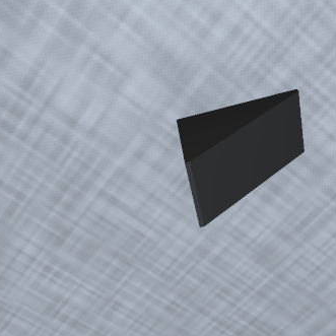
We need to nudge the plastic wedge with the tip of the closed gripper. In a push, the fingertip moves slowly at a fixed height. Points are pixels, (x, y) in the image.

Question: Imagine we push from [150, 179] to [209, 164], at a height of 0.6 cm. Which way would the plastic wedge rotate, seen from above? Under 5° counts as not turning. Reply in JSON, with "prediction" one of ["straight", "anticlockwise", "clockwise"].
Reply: {"prediction": "anticlockwise"}
